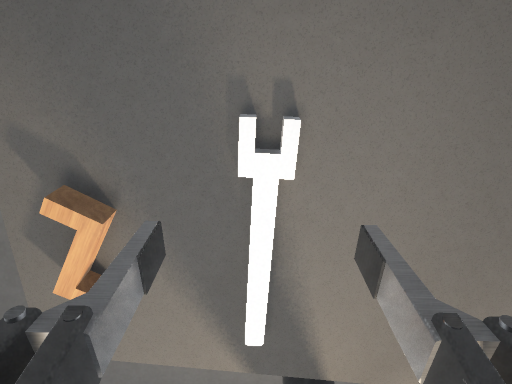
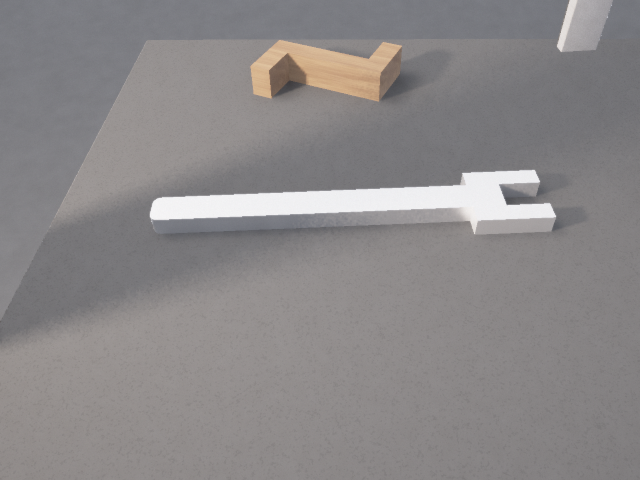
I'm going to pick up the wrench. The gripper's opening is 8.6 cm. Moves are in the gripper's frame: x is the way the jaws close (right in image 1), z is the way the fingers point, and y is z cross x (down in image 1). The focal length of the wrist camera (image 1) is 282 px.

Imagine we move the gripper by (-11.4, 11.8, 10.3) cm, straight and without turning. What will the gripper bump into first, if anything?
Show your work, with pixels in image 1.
Path of the gripper's tip: (260, 240) to (137, 278)
Height above the table: 14.5 cm to 4.2 cm
Nothing is in the way.
Answer: Nothing

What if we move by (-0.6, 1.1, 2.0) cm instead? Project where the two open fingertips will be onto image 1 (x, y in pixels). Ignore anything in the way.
(166, 233) and (330, 236)

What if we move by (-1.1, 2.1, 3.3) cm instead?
(166, 236) and (314, 239)
